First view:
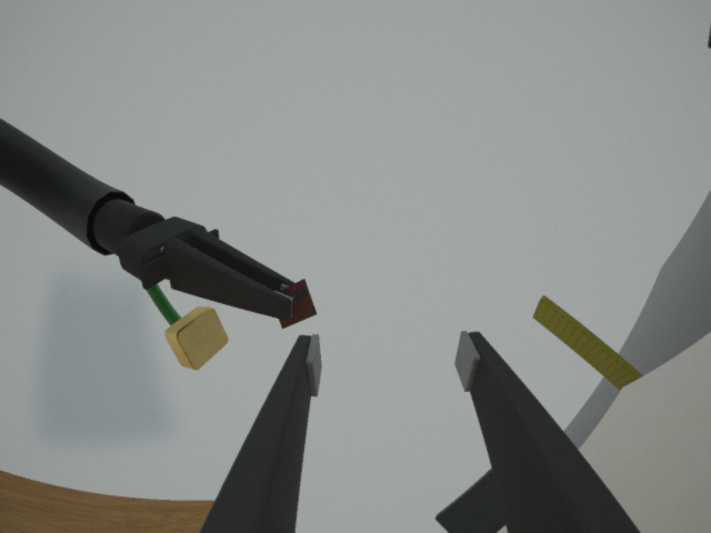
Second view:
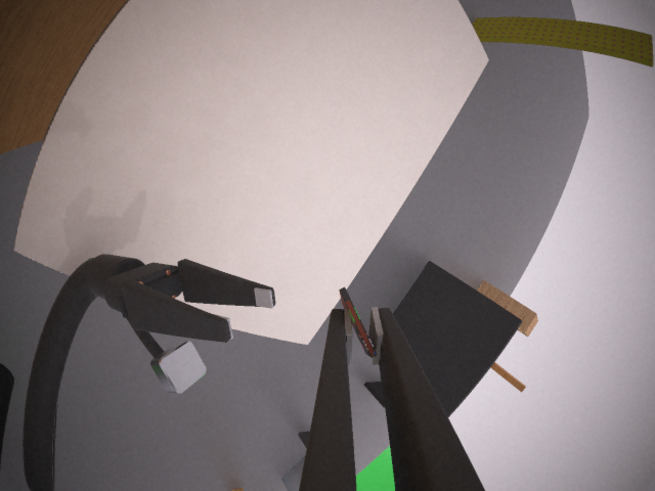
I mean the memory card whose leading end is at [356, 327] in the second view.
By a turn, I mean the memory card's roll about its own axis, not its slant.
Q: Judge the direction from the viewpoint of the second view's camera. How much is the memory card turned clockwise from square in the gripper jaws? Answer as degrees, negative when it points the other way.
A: -24
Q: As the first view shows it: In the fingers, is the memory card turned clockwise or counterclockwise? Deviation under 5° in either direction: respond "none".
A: clockwise
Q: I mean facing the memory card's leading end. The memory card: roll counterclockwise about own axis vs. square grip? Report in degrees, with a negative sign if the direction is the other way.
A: -24
